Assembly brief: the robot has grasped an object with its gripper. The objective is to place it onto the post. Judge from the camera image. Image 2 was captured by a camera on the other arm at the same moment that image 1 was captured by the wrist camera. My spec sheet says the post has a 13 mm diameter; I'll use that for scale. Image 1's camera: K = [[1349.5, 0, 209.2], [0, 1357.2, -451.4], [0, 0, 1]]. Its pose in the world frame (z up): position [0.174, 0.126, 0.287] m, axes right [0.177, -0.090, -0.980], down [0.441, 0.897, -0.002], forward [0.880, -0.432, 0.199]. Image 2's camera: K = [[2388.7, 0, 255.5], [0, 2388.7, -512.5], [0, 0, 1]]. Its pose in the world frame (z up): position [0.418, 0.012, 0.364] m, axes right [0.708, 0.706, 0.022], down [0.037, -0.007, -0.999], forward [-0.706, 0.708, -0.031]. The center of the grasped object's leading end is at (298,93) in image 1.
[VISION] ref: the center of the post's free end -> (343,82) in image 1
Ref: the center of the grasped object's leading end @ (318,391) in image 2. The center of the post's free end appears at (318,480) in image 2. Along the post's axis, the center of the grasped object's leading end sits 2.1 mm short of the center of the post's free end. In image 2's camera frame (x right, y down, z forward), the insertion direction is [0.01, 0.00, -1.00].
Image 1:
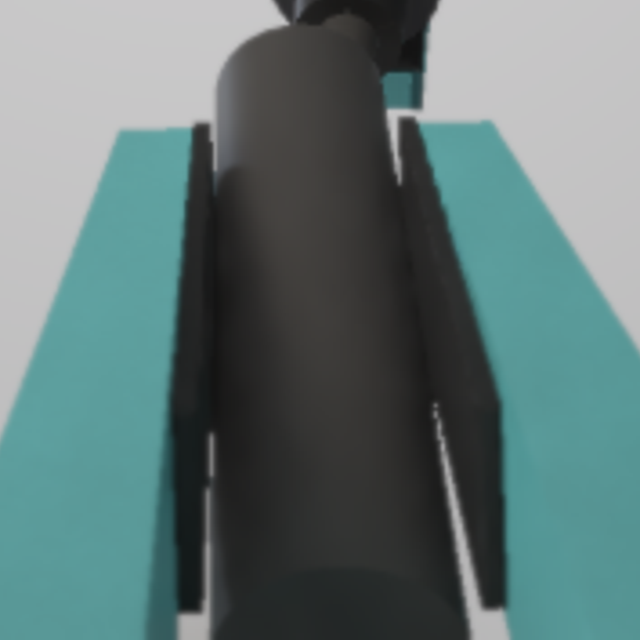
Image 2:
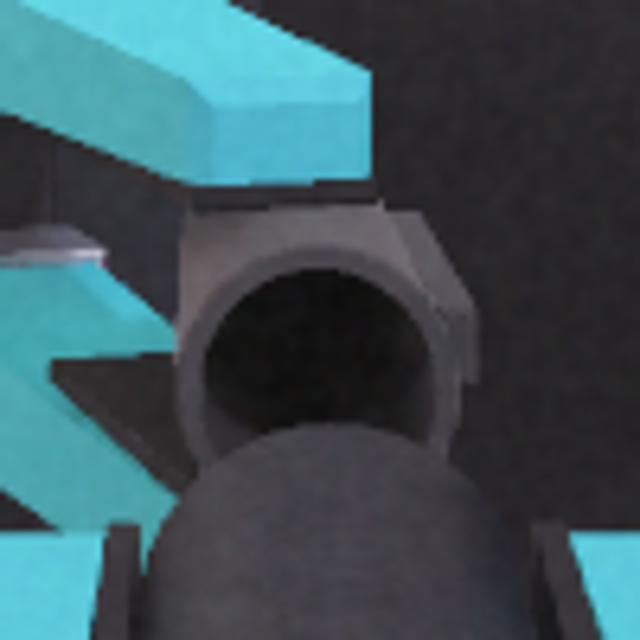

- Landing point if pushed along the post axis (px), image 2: (319,405)

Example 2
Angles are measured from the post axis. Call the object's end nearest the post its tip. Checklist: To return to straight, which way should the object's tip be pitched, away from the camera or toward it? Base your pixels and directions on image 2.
The tip should be pitched 8.4° away from the camera.

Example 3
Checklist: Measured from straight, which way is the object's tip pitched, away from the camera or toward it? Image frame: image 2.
The tip is pitched 8.4° toward the camera.
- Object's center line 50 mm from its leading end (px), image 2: (286,251)

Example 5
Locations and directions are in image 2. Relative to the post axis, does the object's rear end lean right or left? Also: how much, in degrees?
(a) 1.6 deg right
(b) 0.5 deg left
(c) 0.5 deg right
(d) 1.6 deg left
d

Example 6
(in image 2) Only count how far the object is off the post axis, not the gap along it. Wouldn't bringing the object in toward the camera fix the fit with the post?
No

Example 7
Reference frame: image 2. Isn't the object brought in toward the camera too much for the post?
Yes
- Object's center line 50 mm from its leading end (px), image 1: (337,605)
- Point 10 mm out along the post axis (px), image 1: (336,153)
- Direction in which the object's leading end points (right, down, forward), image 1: [0.01, -0.30, 0.95]
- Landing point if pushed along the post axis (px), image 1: (300,79)
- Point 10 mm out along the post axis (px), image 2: (312,414)
